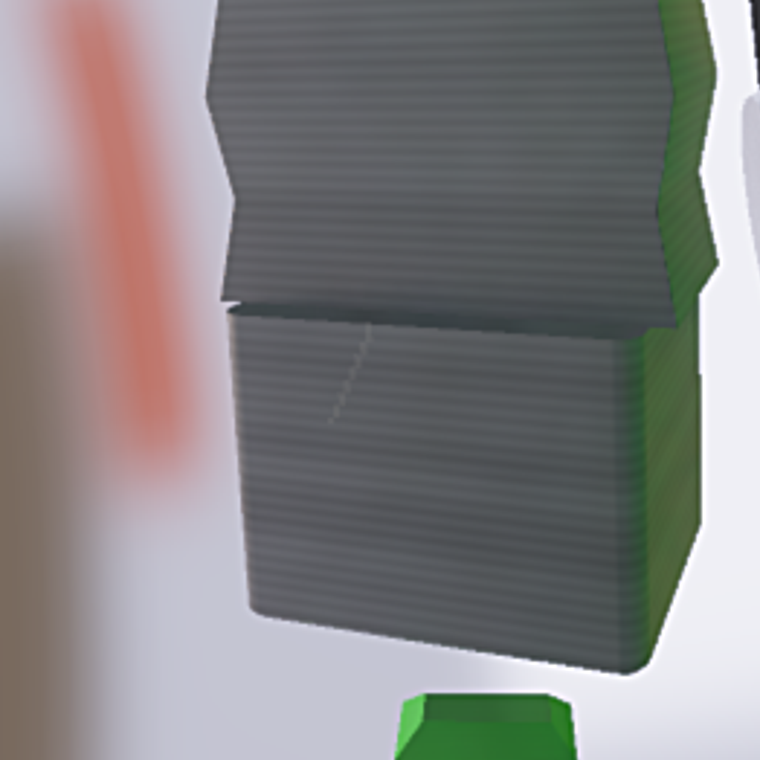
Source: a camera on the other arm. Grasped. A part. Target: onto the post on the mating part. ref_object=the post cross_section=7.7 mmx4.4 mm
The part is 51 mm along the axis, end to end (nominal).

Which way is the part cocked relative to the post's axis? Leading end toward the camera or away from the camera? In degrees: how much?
away, 3°
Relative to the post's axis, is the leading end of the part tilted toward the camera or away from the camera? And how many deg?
away, 3°
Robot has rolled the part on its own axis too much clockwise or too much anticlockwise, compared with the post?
clockwise
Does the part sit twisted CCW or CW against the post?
It sits twisted 20° CW.
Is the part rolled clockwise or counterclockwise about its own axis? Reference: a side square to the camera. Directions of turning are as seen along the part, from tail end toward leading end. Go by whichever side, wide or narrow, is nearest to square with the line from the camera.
clockwise
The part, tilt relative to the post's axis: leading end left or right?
right
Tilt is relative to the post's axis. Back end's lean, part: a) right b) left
b
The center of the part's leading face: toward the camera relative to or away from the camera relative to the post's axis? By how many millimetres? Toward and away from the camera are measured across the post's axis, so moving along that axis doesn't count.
away, 1.8 mm
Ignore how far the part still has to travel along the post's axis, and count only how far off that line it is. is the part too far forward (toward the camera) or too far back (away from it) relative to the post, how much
too far back, 1.8 mm
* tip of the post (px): (487, 707)
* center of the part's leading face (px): (489, 564)
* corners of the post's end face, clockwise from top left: (425, 692), (549, 693), (551, 722), (422, 721)
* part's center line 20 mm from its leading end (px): (471, 119)
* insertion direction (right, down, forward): [-0.02, 0.99, 0.10]
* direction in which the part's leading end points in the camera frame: [0.03, 0.99, 0.15]
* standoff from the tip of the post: 5.6 mm
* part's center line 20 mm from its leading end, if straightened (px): (497, 117)
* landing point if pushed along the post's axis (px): (487, 684)
